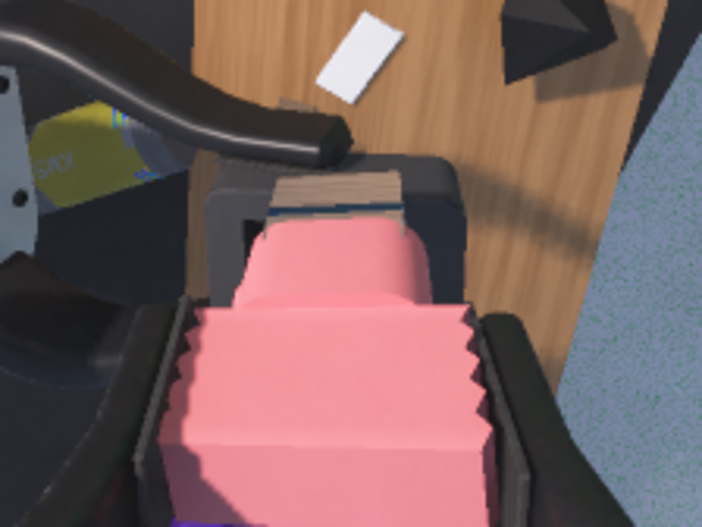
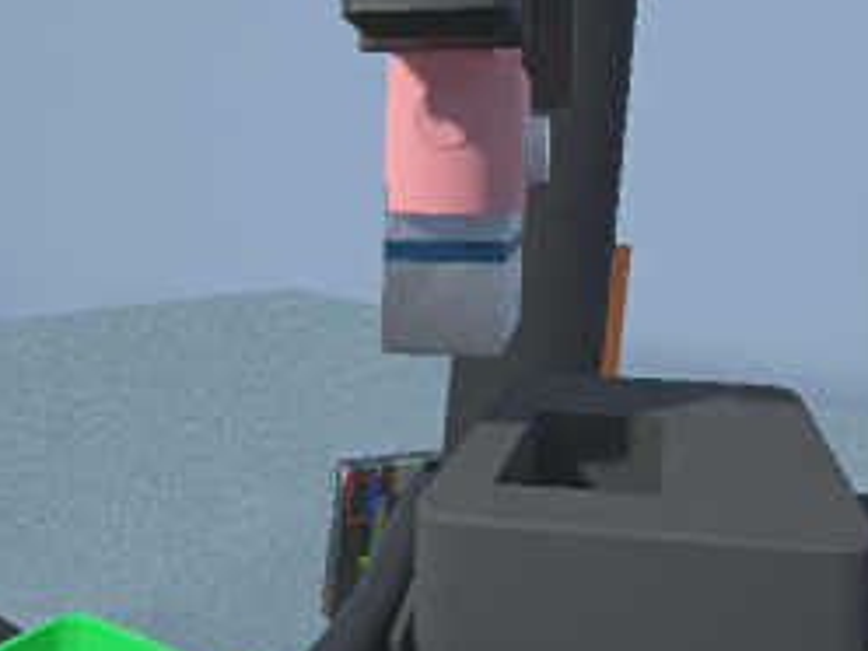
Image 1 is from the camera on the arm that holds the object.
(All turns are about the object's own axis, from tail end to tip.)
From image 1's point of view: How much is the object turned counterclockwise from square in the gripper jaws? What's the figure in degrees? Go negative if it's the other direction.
+6
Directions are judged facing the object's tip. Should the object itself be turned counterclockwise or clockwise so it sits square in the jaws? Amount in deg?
6° counterclockwise
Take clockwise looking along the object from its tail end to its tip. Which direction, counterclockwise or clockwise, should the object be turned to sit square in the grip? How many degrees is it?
6° clockwise
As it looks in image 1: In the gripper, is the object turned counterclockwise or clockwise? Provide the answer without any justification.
counterclockwise
